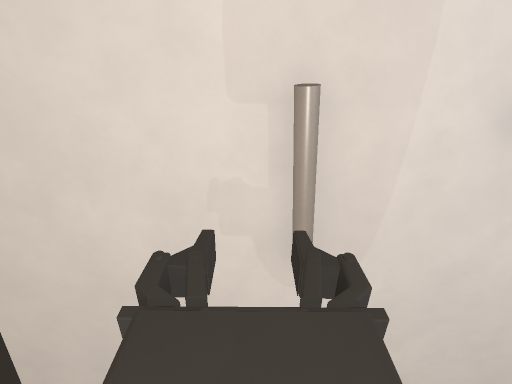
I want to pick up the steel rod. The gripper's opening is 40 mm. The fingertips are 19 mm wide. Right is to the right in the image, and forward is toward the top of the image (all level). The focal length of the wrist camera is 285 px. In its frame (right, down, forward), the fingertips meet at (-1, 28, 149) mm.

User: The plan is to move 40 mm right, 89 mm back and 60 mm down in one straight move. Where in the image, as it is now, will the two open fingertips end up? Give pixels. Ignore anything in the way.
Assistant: (277, 286) and (324, 287)

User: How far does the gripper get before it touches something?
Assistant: All the way

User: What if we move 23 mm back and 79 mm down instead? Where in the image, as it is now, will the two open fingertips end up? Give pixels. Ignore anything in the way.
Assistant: (229, 207) and (278, 208)

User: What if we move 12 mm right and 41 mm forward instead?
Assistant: (235, 171) and (322, 172)

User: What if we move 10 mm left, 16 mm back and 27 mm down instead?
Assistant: (206, 238) and (270, 239)

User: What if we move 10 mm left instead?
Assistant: (195, 244) and (272, 245)

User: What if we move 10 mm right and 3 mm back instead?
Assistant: (234, 249) and (310, 250)

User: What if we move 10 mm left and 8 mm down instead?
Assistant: (198, 236) and (271, 237)

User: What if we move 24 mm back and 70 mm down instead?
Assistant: (228, 214) and (279, 215)
